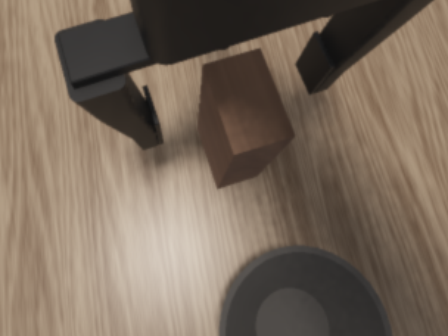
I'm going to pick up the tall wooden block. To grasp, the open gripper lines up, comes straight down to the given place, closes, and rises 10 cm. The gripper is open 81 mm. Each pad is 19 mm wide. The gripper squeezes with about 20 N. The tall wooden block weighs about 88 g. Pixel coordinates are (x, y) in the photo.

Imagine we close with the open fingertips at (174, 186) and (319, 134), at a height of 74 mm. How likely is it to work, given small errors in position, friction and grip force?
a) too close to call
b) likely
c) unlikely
b
